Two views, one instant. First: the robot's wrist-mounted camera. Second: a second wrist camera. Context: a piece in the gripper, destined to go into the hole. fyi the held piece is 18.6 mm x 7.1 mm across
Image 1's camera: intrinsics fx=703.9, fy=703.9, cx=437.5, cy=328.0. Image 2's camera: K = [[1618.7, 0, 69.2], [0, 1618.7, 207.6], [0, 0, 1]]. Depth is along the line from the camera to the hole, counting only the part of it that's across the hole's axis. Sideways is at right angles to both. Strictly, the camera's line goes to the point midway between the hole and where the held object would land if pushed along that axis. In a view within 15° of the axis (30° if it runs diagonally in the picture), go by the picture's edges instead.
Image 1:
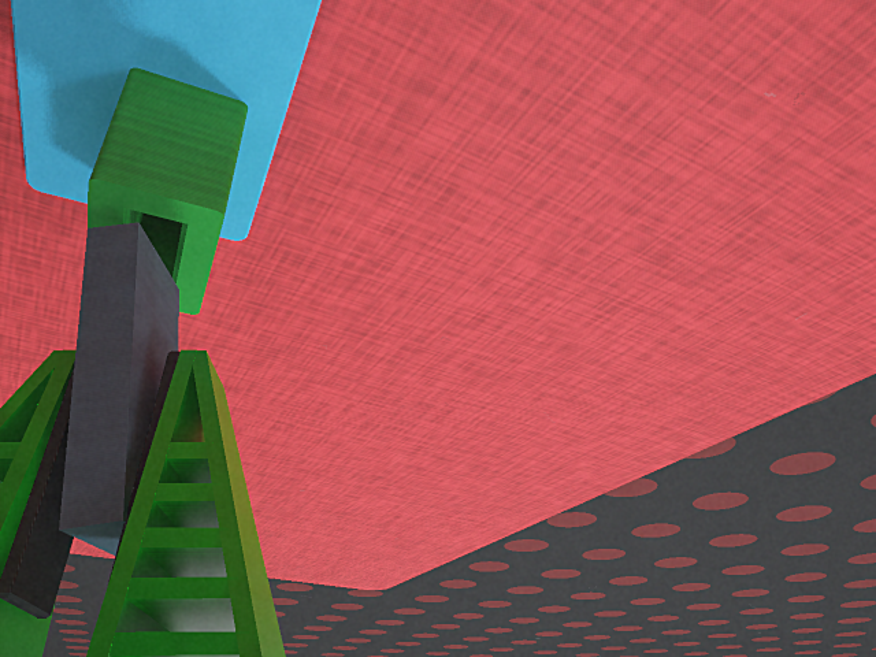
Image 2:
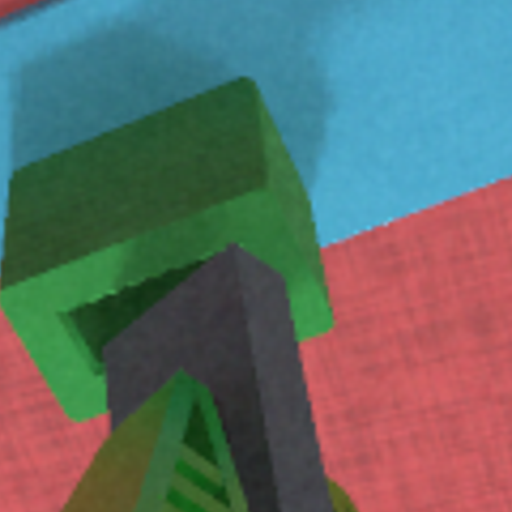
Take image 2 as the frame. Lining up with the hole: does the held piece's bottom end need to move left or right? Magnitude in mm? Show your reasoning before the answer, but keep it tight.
Tip at x=191, y=312, hole at x=165, y=310
Gap along the axis ≈ 4.0 mm
Pushed straight in, it lands at x=190, y=289
Its miss has a component of 25.6 px right
Scale that way ≈ 9.82 px/mm
Offset = 25.6 / 9.82 = 2.6 mm
Answer: Left, 2.6 mm
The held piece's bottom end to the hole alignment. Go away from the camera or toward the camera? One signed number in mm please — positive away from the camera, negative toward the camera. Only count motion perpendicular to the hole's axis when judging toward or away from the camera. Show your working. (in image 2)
Image 2: tip at x=191, y=312, hole at x=165, y=310
Image 1: tip at x=137, y=261, hole at x=150, y=255
Let g be the gap along the axis, d the offset away from image 2's camera, and s the offset to the right in image 2
s ≈ 2.6 mm
In image 2 it looks 0.2 mm out along the axis: 0.58 g + 0.82 d - 0.01 s = 0.2
In image 1 it looks 1.4 mm out along the axis: 0.82 g + 0.17 d - 0.55 s = 1.4
Solving: g = 4.0 mm, d = -2.5 mm
Answer: 2.5
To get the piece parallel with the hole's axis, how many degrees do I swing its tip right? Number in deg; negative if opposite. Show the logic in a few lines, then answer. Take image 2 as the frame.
Tip at x=191, y=312
10 mm back along its center line: x=202, y=386
If it were straight, that would be at x=196, y=373
The difference has a component of 5.6 px right
At about 10.61 px/mm, that's 5.6 / 10.61 = 0.5 mm
Its back end leans asin(0.5 / 10) = 3° that way, so its tip points left
Answer: 3
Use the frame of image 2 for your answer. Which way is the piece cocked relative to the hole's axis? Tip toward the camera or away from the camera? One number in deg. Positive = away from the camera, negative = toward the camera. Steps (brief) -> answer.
If it were straight, the piece would be seen about 35° from end-on
It's seen about 45° from end-on
Its back end leans 45 - 35 = 10° away from the camera, so its tip points toward the camera
Answer: -10
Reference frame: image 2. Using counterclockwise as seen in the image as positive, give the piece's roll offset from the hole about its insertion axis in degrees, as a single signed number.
23
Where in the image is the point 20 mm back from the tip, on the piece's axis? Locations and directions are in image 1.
x=130, y=379
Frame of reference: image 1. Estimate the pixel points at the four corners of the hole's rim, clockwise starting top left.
x=129, y=212, x=181, y=226, x=169, y=292, x=122, y=282
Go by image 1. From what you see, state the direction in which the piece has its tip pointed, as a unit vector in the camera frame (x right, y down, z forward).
[-0.15, -0.87, 0.46]
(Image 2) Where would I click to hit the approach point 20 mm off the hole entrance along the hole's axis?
x=171, y=436
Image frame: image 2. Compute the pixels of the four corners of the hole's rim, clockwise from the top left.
x=66, y=315, x=237, y=250, x=266, y=306, x=97, y=368
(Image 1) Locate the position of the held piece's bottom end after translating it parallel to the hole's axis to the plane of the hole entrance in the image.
x=142, y=241
